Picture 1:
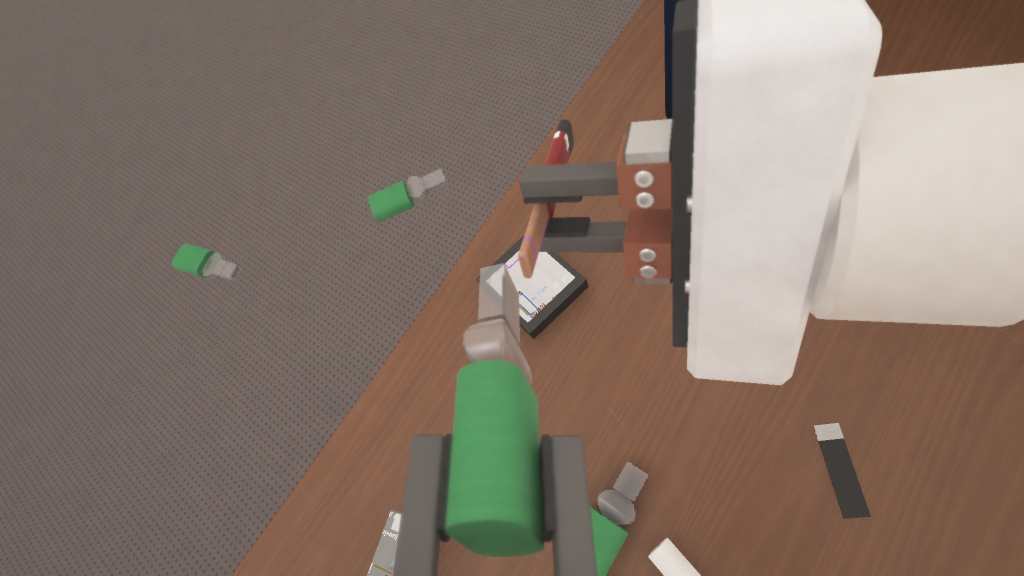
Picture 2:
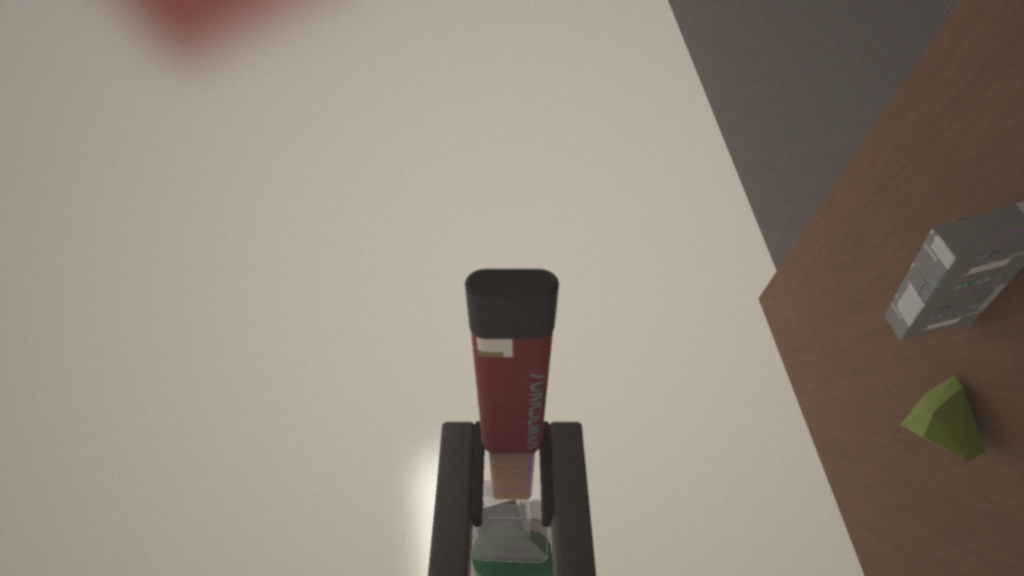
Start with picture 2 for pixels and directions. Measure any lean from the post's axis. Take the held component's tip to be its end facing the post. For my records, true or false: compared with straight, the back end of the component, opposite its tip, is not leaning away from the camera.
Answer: True

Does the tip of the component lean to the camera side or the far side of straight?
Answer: It leans to the far side, by 13°.

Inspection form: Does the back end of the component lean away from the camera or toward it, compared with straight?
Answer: The back end leans 13° toward the camera.

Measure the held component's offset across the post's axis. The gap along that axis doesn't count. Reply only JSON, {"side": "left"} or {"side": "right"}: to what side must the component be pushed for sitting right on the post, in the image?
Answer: {"side": "right"}

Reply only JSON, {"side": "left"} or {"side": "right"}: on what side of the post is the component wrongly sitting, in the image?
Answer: {"side": "left"}

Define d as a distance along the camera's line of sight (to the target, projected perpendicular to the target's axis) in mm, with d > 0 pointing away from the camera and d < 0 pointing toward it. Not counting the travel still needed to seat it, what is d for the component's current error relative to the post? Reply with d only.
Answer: 5.2

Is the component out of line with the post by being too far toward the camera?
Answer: No

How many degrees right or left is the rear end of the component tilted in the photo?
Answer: 5° right.

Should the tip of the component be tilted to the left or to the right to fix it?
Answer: The tip should be tilted to the right.
